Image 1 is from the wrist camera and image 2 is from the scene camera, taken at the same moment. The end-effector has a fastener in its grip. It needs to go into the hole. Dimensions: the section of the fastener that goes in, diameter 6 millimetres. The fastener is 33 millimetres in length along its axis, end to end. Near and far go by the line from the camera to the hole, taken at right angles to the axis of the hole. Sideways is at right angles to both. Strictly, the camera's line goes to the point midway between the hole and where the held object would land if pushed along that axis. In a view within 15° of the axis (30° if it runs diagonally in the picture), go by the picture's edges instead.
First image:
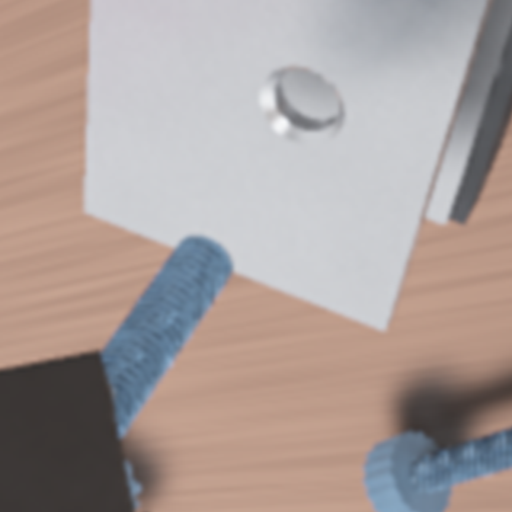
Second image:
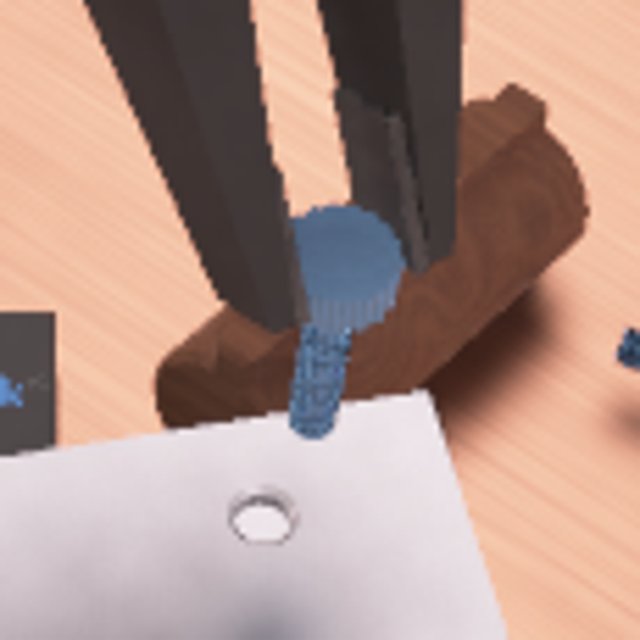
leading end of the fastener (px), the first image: x=205, y=258
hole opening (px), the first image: x=302, y=106
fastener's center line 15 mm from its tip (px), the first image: x=131, y=365
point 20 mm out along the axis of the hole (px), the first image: x=213, y=232
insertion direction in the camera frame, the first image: [0.49, -0.72, 0.50]
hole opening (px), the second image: x=263, y=514
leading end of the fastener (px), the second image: x=311, y=420
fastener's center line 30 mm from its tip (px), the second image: x=338, y=268
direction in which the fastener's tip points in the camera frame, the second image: [-0.13, 0.66, 0.74]
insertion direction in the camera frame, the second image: [-0.13, 0.66, 0.74]
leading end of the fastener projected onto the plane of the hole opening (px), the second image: x=295, y=513
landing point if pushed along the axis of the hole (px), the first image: x=290, y=136

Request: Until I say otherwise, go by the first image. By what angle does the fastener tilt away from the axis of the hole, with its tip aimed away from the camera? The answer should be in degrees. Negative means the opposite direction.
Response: 0

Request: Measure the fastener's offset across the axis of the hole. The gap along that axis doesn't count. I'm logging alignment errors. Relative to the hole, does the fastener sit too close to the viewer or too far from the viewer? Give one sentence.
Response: It sits too far from the viewer.

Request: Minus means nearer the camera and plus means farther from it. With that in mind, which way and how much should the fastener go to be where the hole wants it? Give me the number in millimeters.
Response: -4 mm

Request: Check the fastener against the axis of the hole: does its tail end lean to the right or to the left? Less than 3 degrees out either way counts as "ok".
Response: ok

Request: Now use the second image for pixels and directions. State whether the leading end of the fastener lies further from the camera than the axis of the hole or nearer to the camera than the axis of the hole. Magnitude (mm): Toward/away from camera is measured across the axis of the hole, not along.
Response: further, 1 mm
